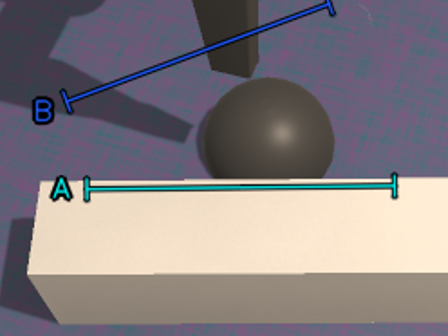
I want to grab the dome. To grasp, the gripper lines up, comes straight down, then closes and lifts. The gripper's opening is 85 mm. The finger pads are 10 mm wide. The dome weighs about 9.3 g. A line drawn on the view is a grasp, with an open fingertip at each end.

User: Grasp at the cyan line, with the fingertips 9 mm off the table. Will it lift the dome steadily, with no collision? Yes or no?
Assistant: No
